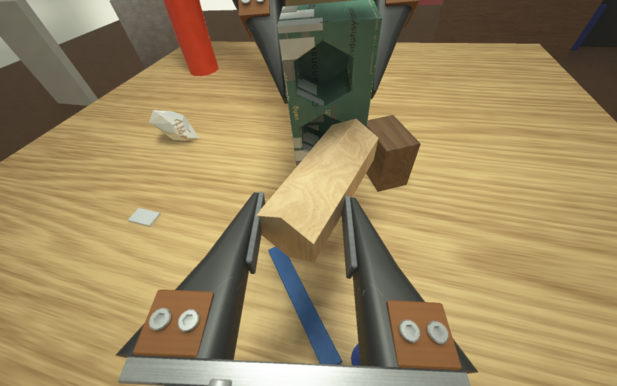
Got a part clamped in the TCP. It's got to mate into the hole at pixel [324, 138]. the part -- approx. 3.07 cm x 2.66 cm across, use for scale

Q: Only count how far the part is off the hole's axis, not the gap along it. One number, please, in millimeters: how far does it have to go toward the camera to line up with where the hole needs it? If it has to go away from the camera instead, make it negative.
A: -1.4 mm
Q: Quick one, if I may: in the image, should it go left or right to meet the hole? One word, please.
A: left
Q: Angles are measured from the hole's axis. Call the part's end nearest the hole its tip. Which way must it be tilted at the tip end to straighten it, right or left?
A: left
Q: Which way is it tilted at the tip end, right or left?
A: right
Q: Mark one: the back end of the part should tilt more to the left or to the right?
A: right
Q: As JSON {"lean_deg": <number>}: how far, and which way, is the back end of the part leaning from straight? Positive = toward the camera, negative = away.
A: {"lean_deg": 5}
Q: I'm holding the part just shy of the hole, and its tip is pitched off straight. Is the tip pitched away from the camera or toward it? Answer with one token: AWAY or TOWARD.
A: AWAY
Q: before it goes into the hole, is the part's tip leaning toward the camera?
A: no
